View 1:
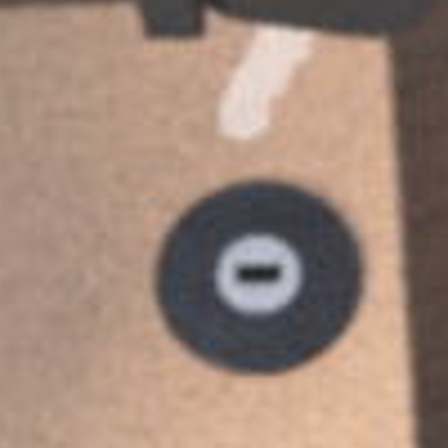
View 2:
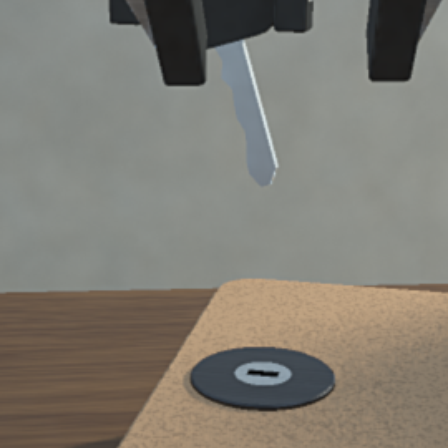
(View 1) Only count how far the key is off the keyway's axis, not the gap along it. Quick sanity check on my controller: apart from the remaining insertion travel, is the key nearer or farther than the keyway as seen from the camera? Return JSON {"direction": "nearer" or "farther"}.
{"direction": "farther"}
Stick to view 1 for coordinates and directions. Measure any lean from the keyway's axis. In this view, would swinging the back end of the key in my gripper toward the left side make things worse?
No
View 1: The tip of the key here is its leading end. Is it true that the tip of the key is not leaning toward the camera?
Yes
